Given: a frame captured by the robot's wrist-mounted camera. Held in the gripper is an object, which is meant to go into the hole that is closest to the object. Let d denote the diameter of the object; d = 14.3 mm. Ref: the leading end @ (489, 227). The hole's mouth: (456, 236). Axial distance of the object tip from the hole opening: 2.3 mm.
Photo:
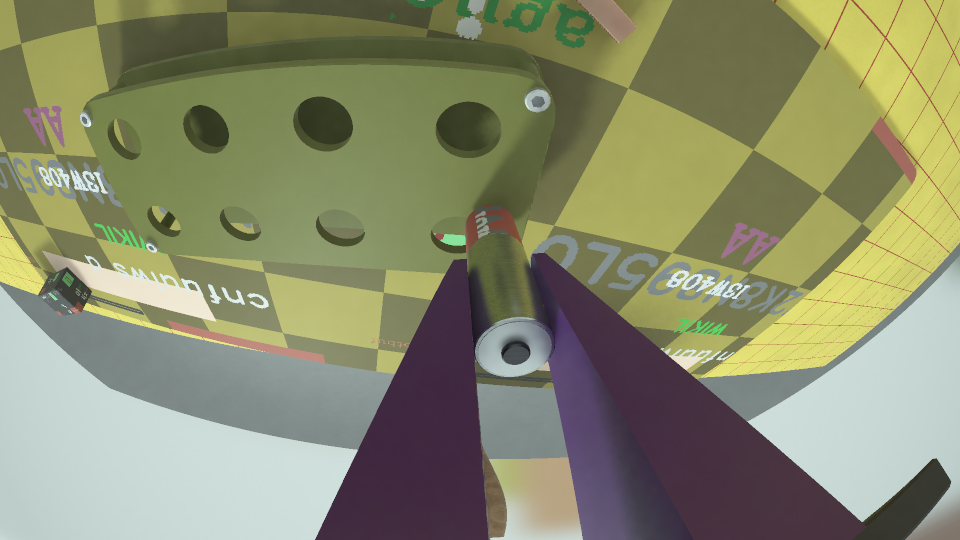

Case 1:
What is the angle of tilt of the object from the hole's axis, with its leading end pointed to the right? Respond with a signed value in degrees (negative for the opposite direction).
-3
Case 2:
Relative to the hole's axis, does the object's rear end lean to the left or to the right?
right
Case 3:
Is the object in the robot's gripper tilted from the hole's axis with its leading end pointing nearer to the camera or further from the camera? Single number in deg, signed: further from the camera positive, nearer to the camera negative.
19
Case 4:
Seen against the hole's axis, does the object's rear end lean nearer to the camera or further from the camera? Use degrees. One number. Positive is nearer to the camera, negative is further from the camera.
19
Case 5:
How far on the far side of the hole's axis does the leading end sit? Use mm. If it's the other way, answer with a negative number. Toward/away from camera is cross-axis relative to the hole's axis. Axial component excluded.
-5.7
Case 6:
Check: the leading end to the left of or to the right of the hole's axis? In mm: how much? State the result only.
right, 9.6 mm
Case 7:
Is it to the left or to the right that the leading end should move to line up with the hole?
left
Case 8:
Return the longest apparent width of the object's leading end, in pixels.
50 px
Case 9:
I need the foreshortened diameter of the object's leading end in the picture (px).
45 px
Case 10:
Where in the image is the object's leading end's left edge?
(464, 228)
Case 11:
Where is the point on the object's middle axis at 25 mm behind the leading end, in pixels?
(499, 274)
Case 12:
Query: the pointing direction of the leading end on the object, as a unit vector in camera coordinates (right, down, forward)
[-0.06, -0.51, 0.86]
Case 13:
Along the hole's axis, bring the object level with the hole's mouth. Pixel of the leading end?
(489, 222)
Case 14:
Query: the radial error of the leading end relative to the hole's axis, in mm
11.1 mm
